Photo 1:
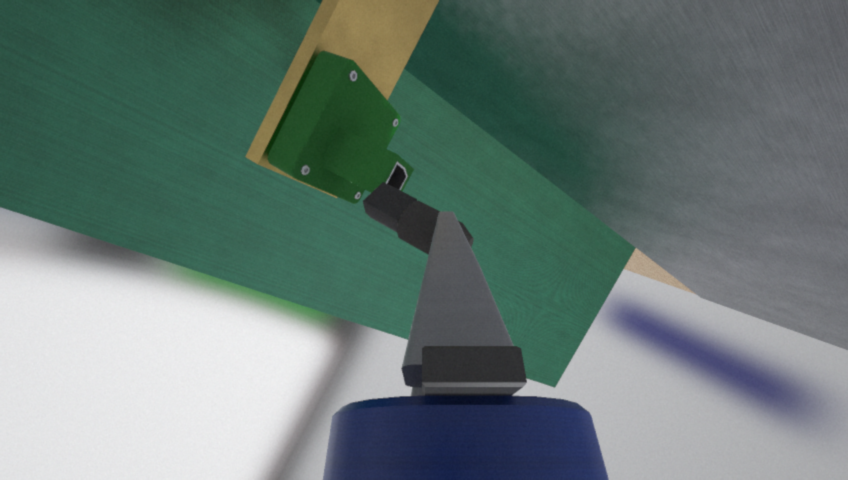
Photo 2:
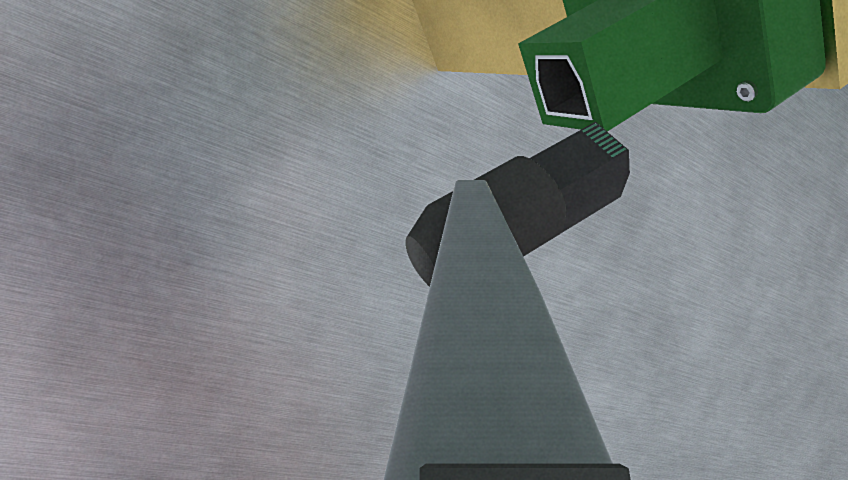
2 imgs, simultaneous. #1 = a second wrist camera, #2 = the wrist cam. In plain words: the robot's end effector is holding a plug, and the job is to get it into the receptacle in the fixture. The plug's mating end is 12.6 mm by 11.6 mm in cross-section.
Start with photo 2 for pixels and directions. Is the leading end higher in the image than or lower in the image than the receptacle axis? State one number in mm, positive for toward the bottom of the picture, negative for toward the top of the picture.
16.4

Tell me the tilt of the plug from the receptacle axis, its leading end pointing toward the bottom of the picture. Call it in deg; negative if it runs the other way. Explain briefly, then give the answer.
Leading end at (605, 156)
30 mm back along its center line: (481, 228)
If it were straight, that would be at (484, 234)
The difference has a component of 7.0 px toward the top of the picture
At about 5.61 px/mm, that's 7.0 / 5.61 = 1.2 mm
Its tail end leans asin(1.2 / 30) = 2° that way, so its leading end points toward the bottom of the picture
So: 2

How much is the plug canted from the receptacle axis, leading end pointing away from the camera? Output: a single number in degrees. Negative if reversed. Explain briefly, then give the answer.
Leading end at (605, 156)
30 mm back along its center line: (481, 228)
If it were straight, that would be at (484, 234)
The difference has a component of 1.0 px nearer to the camera
At about 2.2 px/mm, that's 1.0 / 2.2 = 0.5 mm
Its tail end leans asin(0.5 / 30) = 1° that way, so its leading end points further from the camera
So: 1

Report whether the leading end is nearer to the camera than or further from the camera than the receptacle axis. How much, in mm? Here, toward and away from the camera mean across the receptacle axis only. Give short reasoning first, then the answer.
Photo 2: leading end at (605, 156), receptacle at (560, 86)
Photo 1: leading end at (374, 201), receptacle at (396, 181)
Let g be the gap along the axis, d the offset away from photo 2's camera, and s the offset downward in photo 2
s ≈ 16.4 mm
In photo 2 it looks -1.3 mm out along the axis: 0.83 g + 0.56 d - 0.04 s = -1.3
In photo 1 it looks 10.9 mm across the axis (down is positive): -0.94 d + 0.35 s = 10.9
Solving: g = 2.9 mm, d = -5.5 mm
So: 5.5 mm nearer

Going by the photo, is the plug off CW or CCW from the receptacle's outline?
It's off 34° CW.

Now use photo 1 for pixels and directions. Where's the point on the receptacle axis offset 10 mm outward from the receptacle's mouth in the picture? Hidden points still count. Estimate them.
(413, 190)

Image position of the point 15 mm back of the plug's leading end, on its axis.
(404, 217)

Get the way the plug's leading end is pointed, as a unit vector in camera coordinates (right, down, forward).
[-0.82, -0.46, 0.33]

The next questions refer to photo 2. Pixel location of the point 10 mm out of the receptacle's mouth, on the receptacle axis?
(522, 108)

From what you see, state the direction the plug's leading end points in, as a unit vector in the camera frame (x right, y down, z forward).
[0.82, -0.47, 0.32]

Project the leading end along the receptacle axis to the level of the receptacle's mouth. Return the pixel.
(617, 149)

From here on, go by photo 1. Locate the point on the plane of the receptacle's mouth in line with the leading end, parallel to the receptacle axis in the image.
(369, 198)

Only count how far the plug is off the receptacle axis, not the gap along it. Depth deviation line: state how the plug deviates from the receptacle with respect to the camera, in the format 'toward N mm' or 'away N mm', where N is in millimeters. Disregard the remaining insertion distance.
toward 12.8 mm

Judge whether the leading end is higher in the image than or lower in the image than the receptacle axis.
lower

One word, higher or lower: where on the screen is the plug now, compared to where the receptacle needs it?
lower
